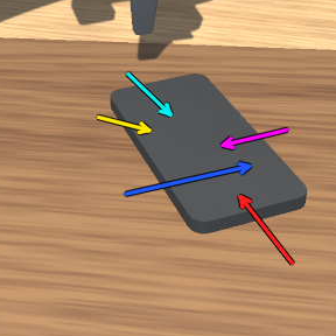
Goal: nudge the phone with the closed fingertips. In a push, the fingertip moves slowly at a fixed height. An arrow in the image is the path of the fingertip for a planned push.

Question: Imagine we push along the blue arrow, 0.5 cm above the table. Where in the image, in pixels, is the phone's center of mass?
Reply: (198, 143)

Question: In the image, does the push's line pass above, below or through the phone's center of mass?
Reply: Below it

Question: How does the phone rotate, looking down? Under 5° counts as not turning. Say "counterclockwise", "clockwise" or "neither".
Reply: counterclockwise
